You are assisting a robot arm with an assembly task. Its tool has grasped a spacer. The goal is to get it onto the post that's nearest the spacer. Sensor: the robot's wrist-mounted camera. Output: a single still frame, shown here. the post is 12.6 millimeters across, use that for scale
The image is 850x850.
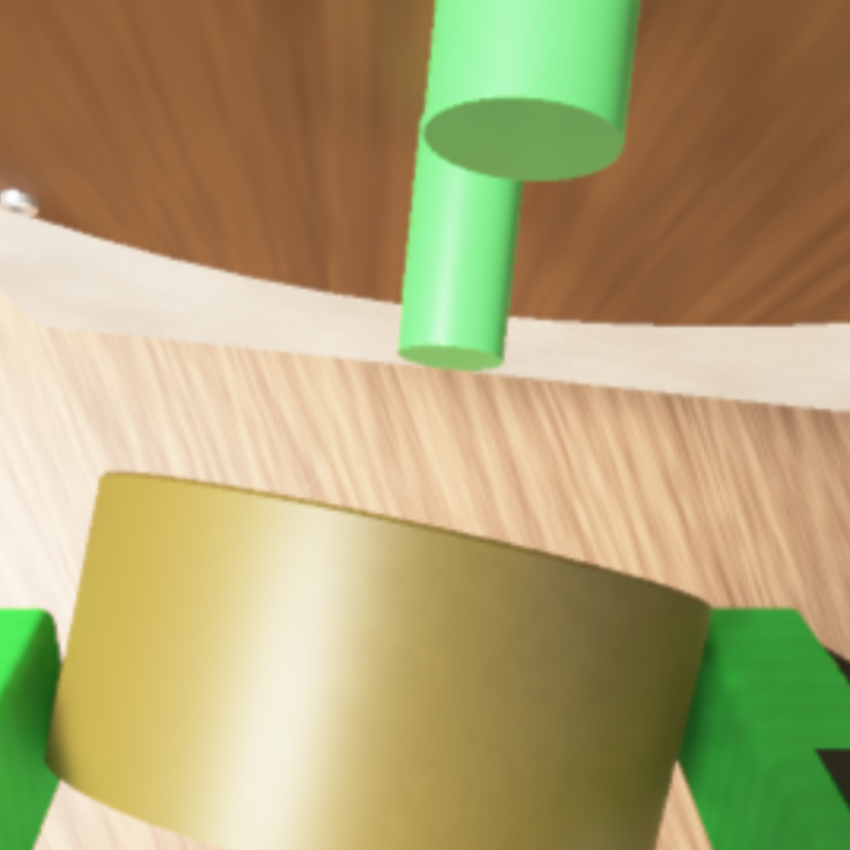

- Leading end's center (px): [405, 543]
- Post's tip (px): [522, 142]
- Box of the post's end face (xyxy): [423, 97, 622, 180]
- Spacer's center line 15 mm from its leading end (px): [355, 773]
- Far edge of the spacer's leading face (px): [411, 559]
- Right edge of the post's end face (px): [622, 150]
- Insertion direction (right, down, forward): [0.10, -0.99, -0.07]
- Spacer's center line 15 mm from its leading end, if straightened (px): [381, 777]
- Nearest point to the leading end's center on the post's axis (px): [477, 552]
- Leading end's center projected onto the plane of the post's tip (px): [449, 124]
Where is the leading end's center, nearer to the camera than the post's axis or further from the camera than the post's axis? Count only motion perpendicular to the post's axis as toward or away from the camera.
Nearer
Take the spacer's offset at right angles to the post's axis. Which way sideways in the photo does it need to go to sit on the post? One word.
right
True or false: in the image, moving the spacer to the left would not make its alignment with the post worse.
False
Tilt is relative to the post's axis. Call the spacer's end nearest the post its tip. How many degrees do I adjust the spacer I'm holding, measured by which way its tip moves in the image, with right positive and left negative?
-6°
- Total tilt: 6°
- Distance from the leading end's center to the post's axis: 5 mm
